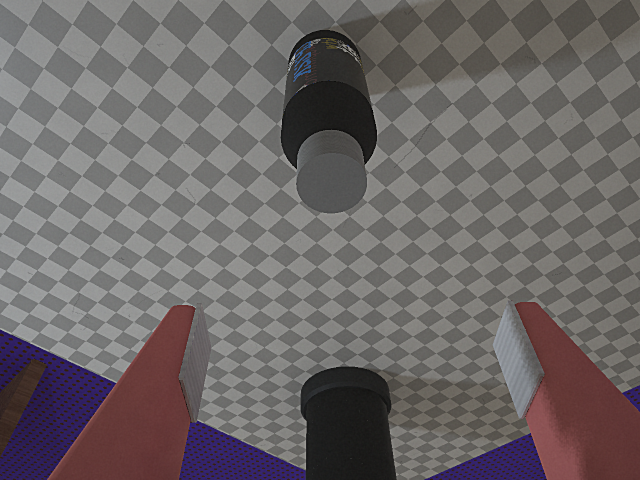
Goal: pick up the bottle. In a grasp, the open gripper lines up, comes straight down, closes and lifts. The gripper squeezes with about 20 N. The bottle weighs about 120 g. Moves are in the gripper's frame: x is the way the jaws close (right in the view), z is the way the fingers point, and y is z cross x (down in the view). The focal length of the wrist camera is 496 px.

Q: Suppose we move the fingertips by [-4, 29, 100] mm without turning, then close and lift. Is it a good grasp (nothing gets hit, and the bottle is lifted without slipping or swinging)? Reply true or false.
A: false

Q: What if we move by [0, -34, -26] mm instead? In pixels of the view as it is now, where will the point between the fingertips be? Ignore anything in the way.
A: [372, 303]

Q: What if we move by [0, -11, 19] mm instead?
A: [350, 243]

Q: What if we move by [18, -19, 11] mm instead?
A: [424, 240]

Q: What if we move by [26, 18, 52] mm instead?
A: [412, 249]
